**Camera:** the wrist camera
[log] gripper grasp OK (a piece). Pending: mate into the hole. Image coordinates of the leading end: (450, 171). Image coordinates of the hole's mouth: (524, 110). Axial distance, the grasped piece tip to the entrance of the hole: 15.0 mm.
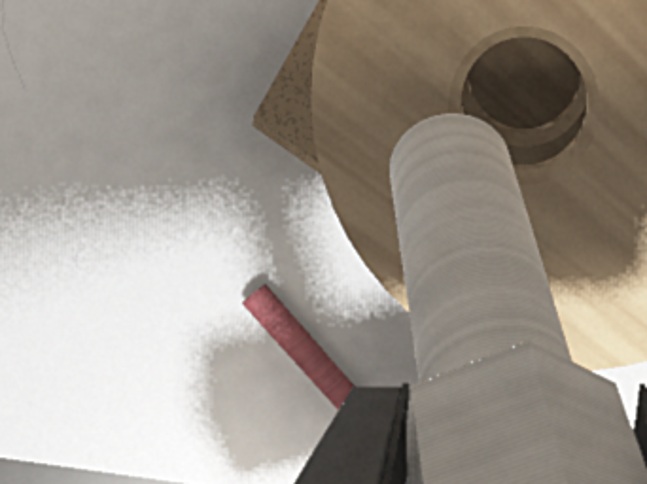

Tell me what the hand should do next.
Tilt the piece's rear end 12° left and 10° towards the camera, pivoting on its leading end. Shift the piece 11 mm right and 6 mm towards the camera. Then slide it straight in.

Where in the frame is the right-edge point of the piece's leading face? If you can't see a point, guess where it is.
(509, 171)

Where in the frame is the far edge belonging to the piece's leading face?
(445, 221)

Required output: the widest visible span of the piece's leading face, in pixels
121

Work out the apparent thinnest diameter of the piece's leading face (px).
107

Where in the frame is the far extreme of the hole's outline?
(516, 173)

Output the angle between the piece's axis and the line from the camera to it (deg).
34

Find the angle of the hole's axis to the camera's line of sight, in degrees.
18

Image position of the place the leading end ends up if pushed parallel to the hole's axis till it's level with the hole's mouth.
(457, 137)

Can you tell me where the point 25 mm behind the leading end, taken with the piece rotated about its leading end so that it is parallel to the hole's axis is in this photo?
(437, 243)
